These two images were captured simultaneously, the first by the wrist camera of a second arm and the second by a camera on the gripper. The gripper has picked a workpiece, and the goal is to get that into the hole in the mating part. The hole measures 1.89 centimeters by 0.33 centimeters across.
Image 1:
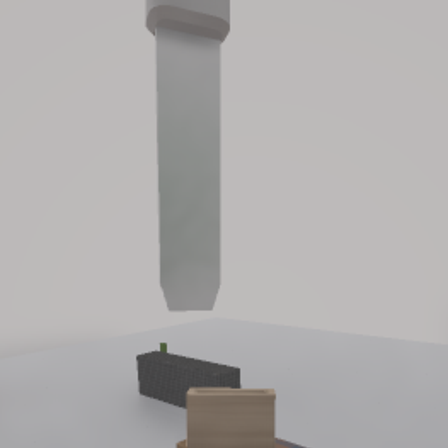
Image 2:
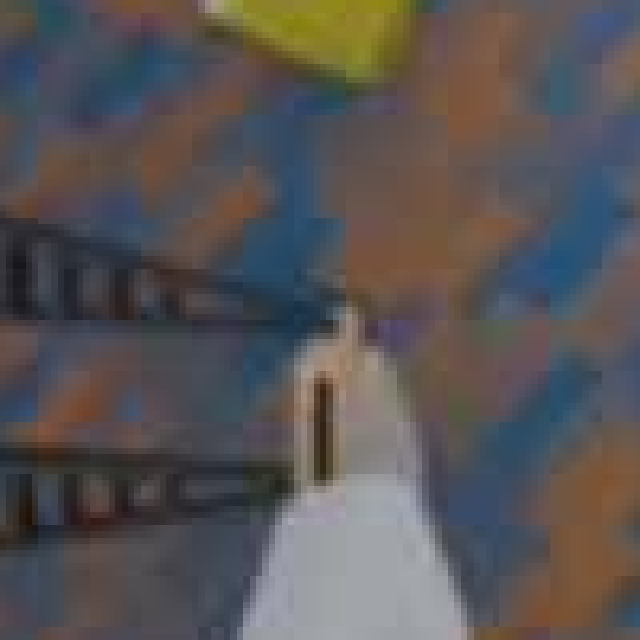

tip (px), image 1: [190, 310]
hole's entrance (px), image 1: [231, 391]
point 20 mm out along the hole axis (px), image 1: [231, 316]
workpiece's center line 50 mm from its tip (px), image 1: [189, 129]
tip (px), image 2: [396, 393]
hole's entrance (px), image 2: [322, 435]
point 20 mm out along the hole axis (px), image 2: [311, 473]
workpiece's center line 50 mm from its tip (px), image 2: [382, 501]
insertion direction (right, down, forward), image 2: [-0.01, -0.22, 0.98]
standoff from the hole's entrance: 2.1 cm
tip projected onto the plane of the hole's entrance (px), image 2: [400, 360]
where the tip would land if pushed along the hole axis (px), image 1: [191, 381]
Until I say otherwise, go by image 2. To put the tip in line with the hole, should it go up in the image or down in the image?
down
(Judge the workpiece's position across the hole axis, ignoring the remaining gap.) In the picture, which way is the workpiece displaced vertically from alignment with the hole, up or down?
Up
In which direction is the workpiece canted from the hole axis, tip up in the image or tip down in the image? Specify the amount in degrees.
0 degrees
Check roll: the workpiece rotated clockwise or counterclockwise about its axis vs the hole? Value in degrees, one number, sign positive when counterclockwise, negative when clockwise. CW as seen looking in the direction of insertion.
22
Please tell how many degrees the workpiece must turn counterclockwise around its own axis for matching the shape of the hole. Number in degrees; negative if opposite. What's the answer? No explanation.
-22
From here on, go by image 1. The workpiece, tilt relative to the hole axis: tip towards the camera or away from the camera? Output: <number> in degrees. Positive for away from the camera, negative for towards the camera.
0
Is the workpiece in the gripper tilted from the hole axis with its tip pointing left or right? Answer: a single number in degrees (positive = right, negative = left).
0
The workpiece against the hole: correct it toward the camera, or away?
toward the camera
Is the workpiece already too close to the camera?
No
